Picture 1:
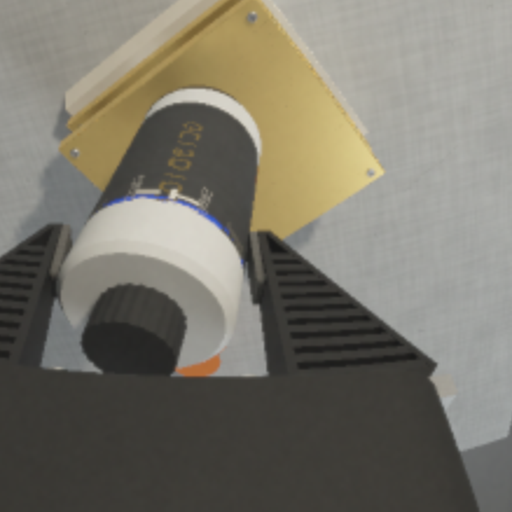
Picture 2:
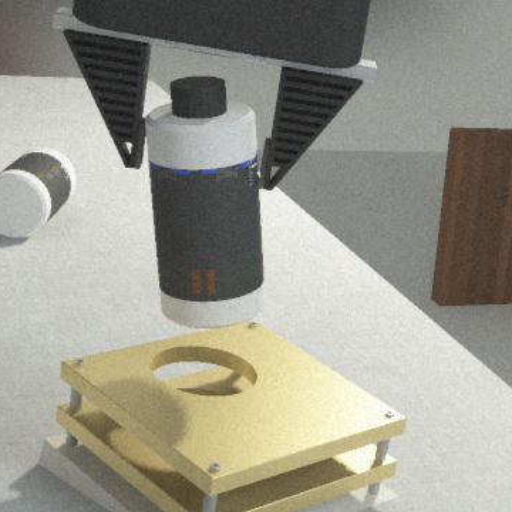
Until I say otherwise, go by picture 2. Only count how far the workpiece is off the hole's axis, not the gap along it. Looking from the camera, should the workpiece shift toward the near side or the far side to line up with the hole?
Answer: Near side
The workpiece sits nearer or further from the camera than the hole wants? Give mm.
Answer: Further, 11.0 mm.
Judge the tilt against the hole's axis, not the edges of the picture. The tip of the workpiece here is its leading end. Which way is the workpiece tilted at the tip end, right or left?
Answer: Right
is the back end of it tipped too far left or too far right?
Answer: left
